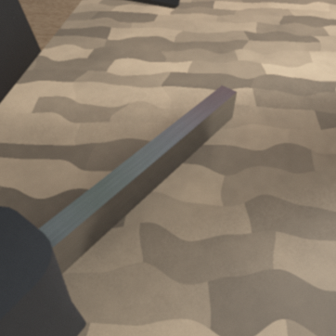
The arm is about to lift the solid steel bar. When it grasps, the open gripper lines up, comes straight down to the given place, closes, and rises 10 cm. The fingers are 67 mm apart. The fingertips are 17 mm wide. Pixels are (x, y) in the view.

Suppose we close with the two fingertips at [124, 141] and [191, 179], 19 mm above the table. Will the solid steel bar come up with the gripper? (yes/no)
yes
